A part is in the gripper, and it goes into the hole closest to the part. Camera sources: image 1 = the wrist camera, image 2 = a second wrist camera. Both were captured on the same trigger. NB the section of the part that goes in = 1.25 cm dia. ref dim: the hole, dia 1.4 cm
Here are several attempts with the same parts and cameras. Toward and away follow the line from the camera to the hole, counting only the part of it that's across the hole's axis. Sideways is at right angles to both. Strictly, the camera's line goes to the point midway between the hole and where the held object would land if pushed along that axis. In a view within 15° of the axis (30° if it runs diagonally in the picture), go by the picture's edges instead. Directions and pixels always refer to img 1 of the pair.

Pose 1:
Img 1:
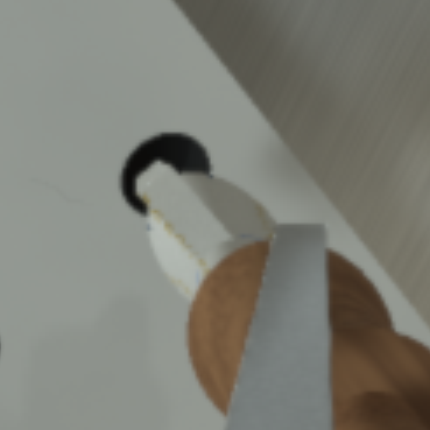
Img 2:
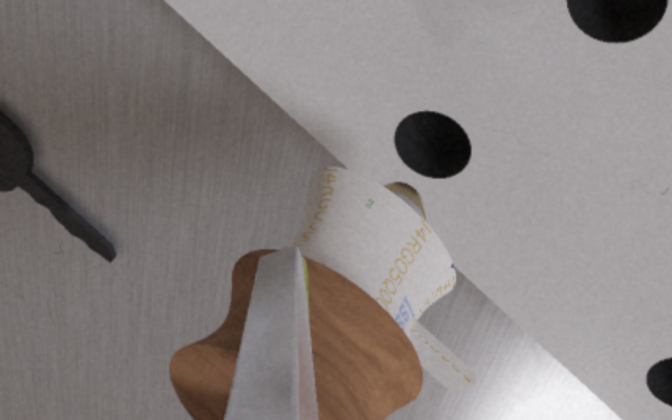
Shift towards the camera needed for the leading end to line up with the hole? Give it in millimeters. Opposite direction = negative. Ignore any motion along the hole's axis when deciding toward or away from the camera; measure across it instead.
0.0
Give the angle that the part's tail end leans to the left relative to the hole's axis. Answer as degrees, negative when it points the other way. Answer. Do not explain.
0
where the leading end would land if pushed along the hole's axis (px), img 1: [166, 175]
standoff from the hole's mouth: 15.8 mm

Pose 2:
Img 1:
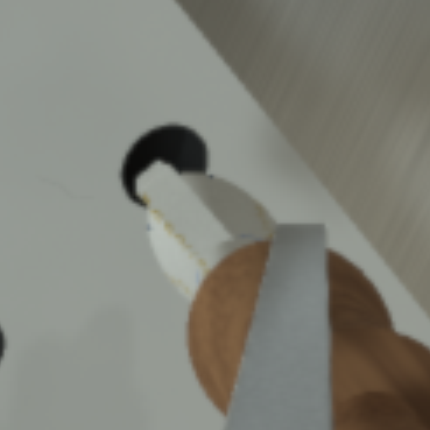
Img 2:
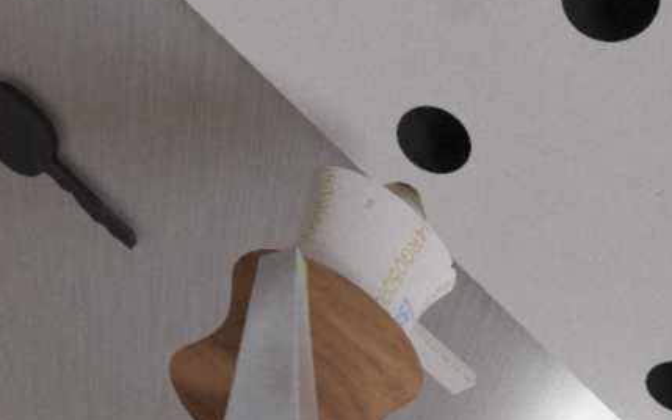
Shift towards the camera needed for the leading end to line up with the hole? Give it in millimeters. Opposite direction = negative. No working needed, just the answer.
-1.0
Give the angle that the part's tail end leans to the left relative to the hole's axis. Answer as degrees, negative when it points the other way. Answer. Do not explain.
3
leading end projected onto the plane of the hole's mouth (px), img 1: [154, 169]
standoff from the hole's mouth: 17.7 mm

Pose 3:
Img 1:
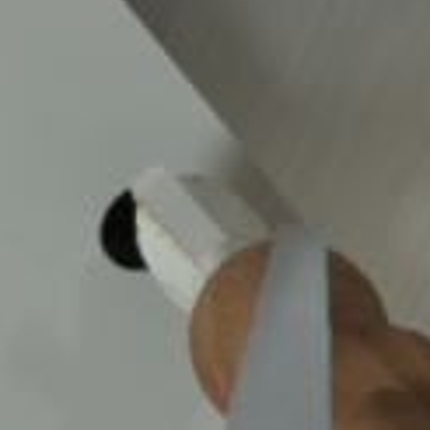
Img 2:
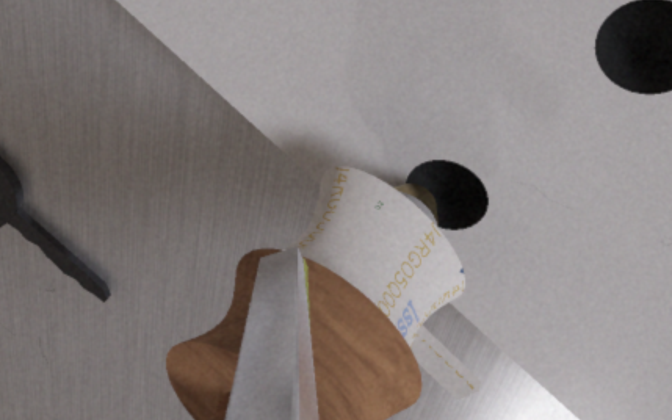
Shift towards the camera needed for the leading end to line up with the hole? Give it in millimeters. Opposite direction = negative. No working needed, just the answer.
2.4
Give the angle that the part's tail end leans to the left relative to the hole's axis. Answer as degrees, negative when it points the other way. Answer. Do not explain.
-3
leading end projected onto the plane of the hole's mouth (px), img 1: [182, 220]
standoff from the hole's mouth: 1.3 mm
